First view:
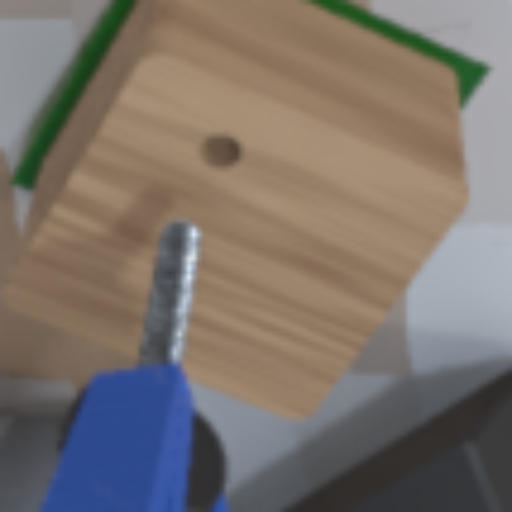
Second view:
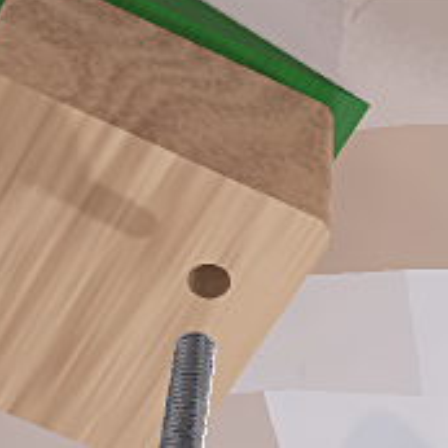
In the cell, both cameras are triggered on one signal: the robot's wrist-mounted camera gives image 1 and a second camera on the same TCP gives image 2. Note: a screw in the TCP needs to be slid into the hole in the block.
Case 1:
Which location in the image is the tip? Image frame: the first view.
[180, 234]

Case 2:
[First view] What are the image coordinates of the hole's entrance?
[220, 151]

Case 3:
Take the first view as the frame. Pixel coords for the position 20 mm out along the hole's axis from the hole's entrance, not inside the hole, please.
[200, 302]

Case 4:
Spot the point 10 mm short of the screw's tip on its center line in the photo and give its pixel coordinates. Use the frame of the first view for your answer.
[167, 317]

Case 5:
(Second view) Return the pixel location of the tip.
[195, 346]

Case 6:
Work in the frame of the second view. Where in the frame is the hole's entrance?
[209, 281]

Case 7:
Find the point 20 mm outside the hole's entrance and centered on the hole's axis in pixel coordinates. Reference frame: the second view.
[186, 440]

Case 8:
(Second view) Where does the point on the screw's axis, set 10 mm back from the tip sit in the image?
[182, 432]

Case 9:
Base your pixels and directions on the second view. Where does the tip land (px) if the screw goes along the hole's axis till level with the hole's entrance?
[208, 259]

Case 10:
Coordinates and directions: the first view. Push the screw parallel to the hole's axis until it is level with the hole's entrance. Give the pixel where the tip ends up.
[194, 151]

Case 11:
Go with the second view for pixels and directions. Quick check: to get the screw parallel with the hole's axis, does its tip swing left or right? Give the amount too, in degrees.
0°

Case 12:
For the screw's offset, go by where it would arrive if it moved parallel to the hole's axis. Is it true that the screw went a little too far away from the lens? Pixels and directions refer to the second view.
No

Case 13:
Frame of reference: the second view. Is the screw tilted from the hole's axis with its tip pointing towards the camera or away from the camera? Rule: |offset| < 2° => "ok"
ok

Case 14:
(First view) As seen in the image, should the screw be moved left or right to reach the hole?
Right

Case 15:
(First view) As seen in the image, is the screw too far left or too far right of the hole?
Too far left
